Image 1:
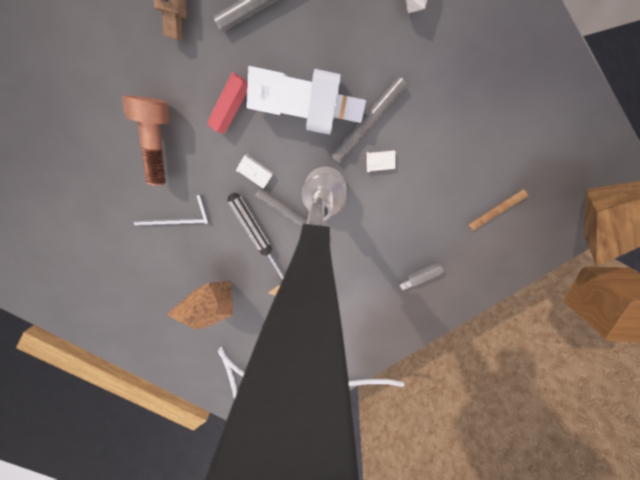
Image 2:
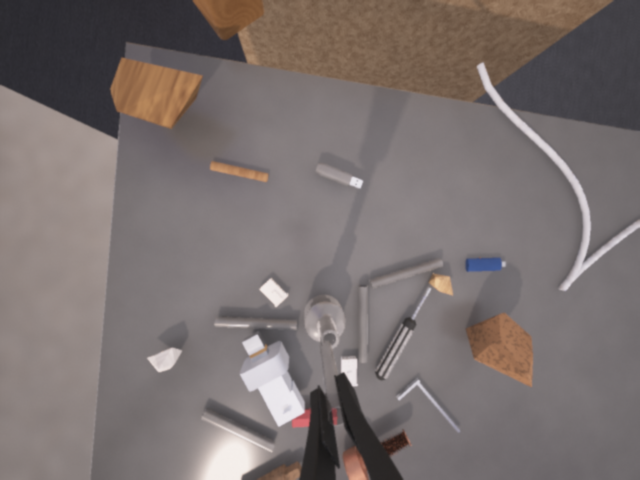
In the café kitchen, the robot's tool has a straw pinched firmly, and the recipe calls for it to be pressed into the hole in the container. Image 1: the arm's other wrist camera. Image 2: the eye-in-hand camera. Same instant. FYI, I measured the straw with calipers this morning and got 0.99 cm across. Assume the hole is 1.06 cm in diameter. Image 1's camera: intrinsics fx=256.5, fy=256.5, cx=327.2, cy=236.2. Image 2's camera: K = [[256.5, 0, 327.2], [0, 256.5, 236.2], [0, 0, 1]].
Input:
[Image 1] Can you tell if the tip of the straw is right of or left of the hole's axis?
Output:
Left

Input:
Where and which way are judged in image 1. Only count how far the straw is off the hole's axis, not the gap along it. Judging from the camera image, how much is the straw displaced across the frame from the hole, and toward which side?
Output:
3.6 mm toward the left

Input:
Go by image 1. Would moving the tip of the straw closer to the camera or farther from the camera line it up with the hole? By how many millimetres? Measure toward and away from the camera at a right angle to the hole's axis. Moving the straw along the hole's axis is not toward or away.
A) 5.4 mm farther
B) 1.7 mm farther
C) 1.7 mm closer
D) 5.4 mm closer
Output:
A

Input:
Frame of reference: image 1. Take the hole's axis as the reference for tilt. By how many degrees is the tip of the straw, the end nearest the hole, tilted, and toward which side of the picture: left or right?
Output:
1.9° to the left

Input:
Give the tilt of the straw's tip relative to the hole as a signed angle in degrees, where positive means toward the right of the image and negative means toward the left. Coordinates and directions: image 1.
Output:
-1.9°

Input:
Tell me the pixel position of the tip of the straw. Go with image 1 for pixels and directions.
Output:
x=317, y=203

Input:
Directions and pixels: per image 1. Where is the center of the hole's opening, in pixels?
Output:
x=321, y=211

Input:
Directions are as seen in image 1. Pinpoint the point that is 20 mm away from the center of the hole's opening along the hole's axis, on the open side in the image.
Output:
x=319, y=222

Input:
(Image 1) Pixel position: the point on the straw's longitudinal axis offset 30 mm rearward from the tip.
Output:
x=315, y=220

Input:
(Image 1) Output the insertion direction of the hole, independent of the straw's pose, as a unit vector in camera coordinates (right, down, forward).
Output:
[0.05, -0.46, 0.89]

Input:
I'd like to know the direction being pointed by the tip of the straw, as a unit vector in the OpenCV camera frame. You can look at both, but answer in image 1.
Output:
[0.01, -0.46, 0.89]

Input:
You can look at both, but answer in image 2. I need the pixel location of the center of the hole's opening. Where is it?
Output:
x=329, y=339

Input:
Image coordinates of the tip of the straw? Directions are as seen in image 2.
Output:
x=325, y=346

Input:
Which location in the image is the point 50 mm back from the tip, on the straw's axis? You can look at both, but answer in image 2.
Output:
x=331, y=382

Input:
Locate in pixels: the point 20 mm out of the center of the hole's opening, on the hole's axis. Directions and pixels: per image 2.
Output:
x=332, y=351

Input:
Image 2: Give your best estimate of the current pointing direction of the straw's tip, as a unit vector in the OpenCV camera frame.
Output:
[-0.09, -0.01, 1.00]

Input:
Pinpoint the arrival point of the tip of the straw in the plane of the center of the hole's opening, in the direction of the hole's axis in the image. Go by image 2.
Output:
x=325, y=346

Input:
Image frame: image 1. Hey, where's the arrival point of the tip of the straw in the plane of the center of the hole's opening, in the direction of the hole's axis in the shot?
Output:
x=317, y=203

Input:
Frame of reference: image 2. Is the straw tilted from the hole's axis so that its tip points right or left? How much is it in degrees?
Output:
Right, 0.5 degrees

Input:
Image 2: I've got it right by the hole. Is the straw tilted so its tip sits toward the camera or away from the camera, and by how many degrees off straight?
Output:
Tip away from the camera, 1.8°
